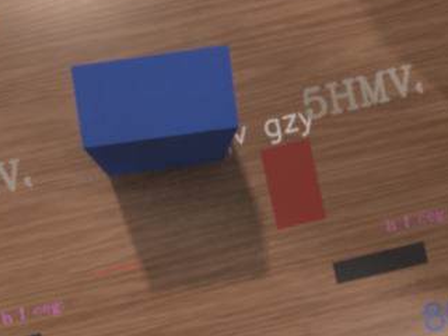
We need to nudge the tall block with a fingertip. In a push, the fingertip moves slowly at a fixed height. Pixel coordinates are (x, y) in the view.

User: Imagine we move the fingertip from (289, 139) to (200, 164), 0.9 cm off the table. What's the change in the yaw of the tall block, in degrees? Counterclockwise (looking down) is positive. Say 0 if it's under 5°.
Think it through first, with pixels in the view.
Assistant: In the view, it goes mostly left.
The center of mass is at (159, 121). Projected to the push's height, it's at (161, 135).
The push's line passes below the center of mass.
Pushing left, below the center of mass, turns it clockwise.
Answer: -18
